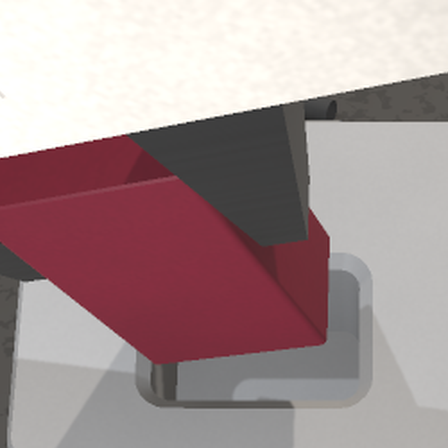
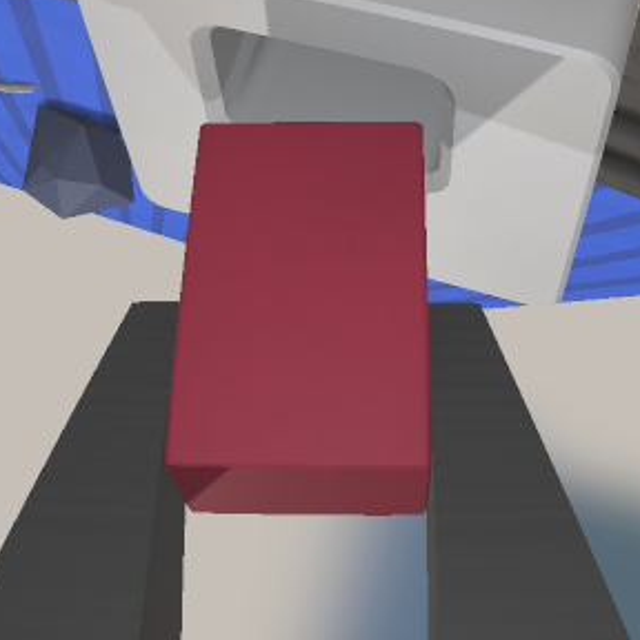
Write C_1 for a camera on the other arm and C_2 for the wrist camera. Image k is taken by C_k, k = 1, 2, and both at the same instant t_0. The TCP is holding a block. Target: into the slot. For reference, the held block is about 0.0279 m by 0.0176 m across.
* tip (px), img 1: [240, 300]
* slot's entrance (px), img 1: [255, 328]
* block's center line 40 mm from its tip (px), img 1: [98, 149]
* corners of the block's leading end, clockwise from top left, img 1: [159, 259], [330, 233], [327, 345], [152, 366]
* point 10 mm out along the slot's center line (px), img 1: [248, 299]
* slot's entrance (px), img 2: [321, 112]
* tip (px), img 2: [313, 162]
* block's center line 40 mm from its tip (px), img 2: [303, 452]
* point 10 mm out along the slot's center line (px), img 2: [295, 169]
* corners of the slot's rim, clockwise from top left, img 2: [200, 32], [441, 85], [435, 188], [222, 135]
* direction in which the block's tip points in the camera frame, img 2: [0.00, -0.86, 0.52]
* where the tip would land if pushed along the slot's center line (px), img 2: [332, 120]
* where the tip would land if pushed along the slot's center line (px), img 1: [245, 322]

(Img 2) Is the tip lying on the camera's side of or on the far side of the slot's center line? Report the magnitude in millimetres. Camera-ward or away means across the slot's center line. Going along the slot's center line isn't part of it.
far side, 1 mm

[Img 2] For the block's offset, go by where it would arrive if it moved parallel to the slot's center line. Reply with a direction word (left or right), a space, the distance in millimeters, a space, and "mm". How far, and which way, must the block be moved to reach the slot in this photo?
left 2 mm

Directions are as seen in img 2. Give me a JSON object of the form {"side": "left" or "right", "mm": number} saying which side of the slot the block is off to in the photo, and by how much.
{"side": "right", "mm": 2}

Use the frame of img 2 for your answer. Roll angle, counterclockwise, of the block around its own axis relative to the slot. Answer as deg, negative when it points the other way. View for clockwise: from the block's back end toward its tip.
-0.8

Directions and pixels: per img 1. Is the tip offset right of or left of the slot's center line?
left

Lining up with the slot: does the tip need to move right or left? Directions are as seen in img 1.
right
